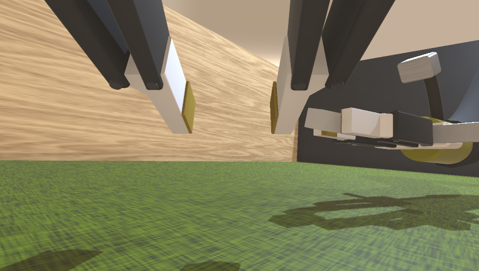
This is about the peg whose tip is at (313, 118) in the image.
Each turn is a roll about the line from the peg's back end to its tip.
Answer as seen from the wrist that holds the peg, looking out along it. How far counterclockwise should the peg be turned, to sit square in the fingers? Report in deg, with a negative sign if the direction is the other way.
-14
